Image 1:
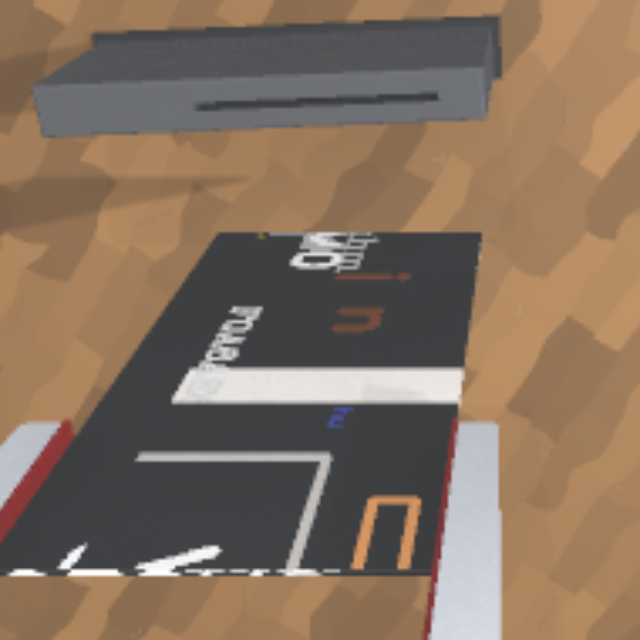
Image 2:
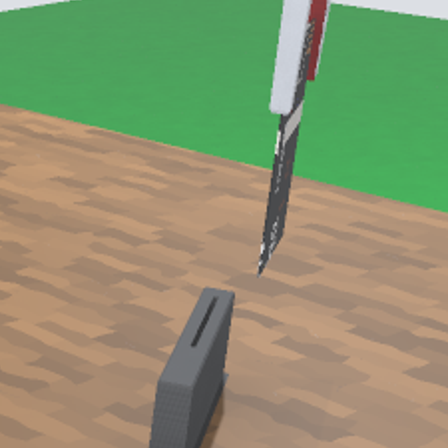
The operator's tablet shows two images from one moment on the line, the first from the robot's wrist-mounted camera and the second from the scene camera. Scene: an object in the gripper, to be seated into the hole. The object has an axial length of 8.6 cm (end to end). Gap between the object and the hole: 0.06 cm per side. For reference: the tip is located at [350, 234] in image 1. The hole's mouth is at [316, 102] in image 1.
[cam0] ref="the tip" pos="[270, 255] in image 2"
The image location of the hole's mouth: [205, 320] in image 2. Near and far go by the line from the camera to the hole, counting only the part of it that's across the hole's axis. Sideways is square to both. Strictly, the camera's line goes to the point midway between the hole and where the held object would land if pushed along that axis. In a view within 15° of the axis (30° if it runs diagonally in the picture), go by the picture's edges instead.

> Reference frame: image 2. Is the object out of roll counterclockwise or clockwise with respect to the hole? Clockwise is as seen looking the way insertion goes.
clockwise
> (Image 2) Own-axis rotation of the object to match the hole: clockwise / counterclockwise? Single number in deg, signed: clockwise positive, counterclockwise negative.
-3
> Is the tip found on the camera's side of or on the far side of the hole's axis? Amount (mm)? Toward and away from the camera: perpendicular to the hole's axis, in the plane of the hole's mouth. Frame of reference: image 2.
far side, 8.8 mm
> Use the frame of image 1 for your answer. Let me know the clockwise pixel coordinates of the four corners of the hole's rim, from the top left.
[194, 102], [436, 92], [437, 101], [196, 111]
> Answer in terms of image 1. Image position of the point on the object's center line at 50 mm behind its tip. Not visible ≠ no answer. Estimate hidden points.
[286, 386]
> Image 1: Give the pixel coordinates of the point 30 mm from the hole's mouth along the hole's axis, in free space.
[280, 154]
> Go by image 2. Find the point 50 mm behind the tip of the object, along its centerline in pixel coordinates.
[289, 127]
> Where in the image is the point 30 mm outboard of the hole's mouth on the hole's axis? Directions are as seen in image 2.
[215, 245]
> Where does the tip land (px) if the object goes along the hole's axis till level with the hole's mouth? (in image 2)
[260, 320]
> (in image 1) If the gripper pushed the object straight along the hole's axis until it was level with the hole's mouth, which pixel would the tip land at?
[372, 180]
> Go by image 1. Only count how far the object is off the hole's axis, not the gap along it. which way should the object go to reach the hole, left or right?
left
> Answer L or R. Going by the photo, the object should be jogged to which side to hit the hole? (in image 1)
L
